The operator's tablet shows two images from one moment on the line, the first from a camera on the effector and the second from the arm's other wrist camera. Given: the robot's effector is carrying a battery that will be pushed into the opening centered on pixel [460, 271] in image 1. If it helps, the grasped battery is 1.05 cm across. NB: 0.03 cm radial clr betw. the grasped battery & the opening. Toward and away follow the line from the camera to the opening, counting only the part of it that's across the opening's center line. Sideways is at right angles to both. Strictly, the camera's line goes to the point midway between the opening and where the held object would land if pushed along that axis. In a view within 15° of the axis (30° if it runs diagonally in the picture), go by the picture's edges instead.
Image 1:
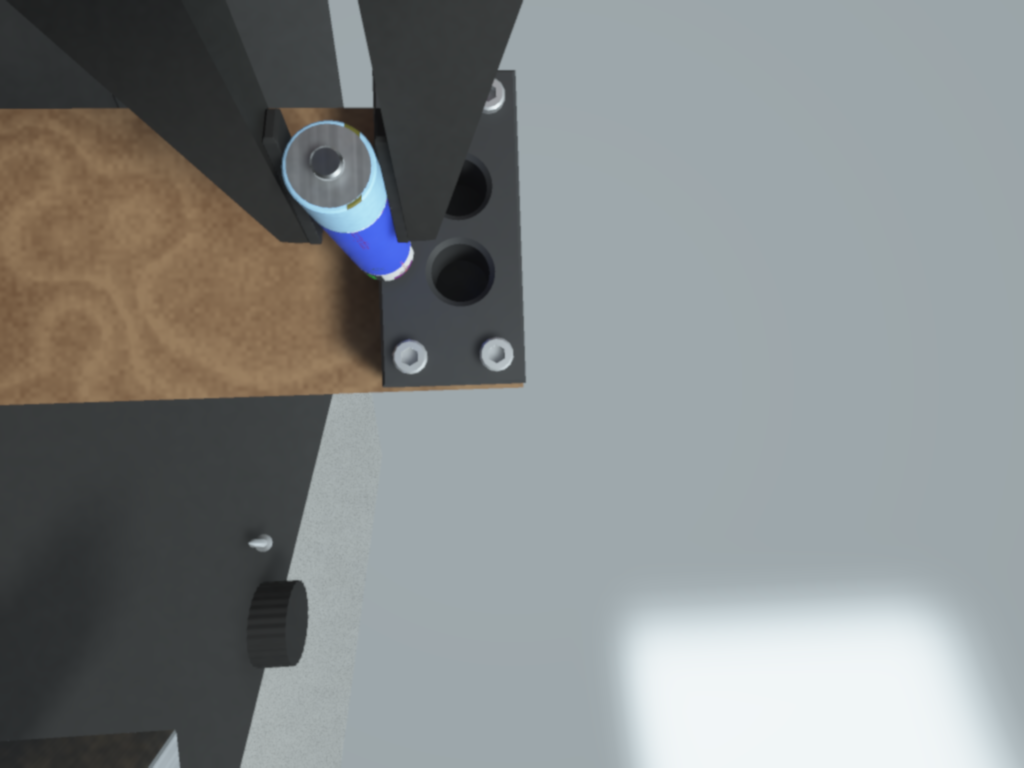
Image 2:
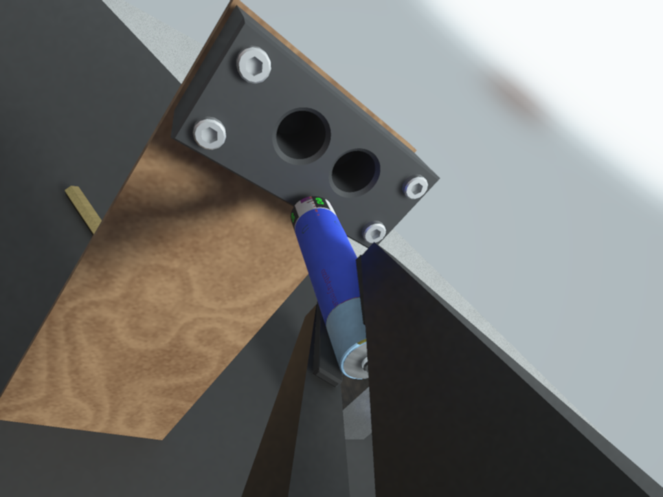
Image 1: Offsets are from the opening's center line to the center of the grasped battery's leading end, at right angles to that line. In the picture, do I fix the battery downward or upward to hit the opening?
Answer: Fix it downward in the picture.
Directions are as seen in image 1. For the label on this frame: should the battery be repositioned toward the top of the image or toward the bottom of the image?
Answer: Bottom
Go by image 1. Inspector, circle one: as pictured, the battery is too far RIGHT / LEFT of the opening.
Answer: Left
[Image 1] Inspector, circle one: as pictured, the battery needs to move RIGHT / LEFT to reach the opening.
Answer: Right
